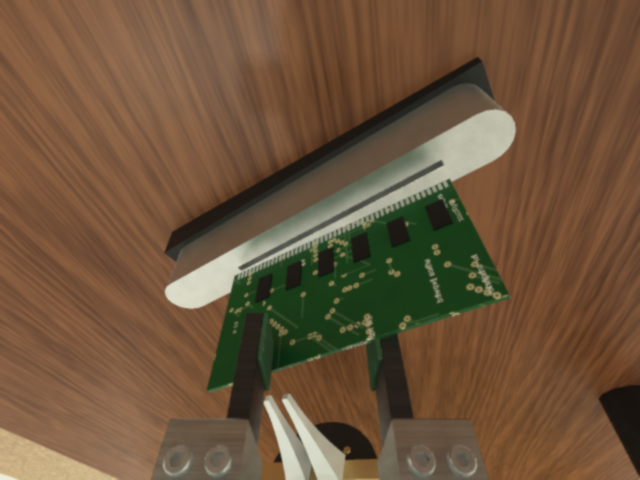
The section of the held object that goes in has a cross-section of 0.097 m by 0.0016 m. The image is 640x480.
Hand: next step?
Roll the held object 2.1 degrees counterclockwise, as seen from its tail end. Then slide it straight in.
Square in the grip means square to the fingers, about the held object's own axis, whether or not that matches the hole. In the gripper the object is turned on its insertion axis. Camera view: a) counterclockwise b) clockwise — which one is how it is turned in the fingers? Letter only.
a
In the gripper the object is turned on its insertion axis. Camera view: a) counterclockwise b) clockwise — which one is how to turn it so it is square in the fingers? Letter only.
b
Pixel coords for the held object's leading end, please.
(330, 233)
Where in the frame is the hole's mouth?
(329, 222)
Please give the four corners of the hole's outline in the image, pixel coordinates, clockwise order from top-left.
(239, 266), (437, 162), (440, 167), (243, 269)
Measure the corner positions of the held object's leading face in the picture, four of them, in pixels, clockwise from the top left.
(239, 273), (442, 181), (443, 184), (241, 275)
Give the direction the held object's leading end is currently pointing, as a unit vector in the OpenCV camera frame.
[0.00, -0.67, 0.75]
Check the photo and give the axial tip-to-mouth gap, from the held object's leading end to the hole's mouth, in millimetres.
7 mm
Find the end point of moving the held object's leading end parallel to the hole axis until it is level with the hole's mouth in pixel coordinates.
(329, 222)
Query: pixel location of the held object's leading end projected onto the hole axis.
(330, 234)
